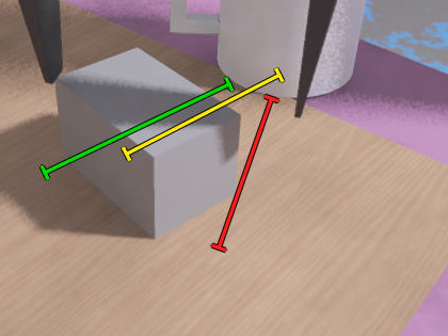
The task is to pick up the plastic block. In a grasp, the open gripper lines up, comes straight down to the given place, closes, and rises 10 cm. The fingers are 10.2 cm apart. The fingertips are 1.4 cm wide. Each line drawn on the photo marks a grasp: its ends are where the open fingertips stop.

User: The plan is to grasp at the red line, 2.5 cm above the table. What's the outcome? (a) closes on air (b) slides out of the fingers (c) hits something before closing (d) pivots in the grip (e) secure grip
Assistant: b
